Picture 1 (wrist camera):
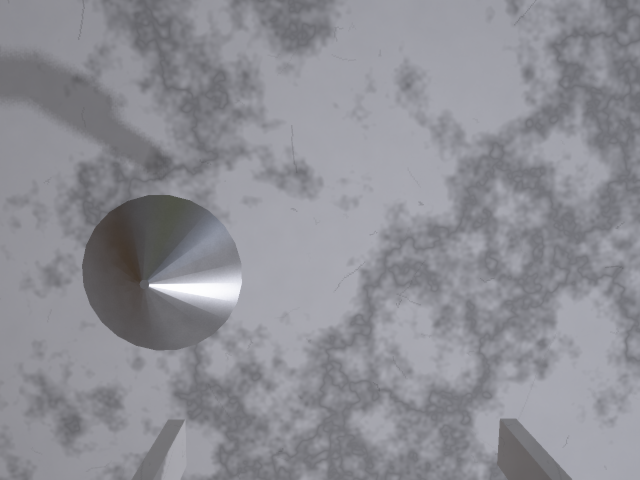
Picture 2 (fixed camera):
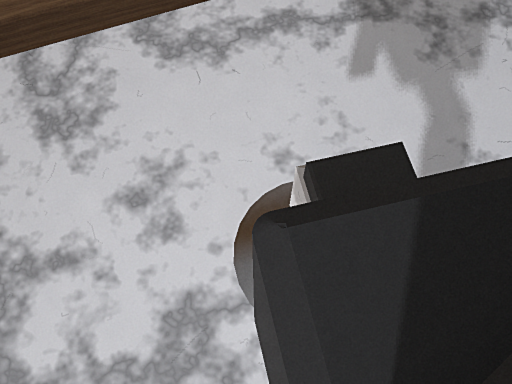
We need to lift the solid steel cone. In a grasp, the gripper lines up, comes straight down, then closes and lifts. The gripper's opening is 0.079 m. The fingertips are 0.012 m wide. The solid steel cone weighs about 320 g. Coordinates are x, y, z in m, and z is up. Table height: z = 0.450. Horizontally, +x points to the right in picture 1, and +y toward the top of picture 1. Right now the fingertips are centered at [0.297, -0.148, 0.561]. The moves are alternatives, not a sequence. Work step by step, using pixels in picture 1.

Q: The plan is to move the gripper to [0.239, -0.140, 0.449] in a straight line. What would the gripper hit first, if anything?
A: Path of the gripper's tip: [343, 439] to [208, 301]
Height above the table: 0.111 m to -0.001 m
After 0.108 m, a finger hits the solid steel cone at [131, 302].
Answer: The solid steel cone

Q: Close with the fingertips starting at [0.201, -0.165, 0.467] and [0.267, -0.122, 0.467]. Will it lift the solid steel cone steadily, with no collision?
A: Open fingertips: [120, 365] and [262, 273]
Their height above the table: 0.017 m
Way in: clear.
Between the pads: nothing. They close 0.004 m short of it.
Answer: No
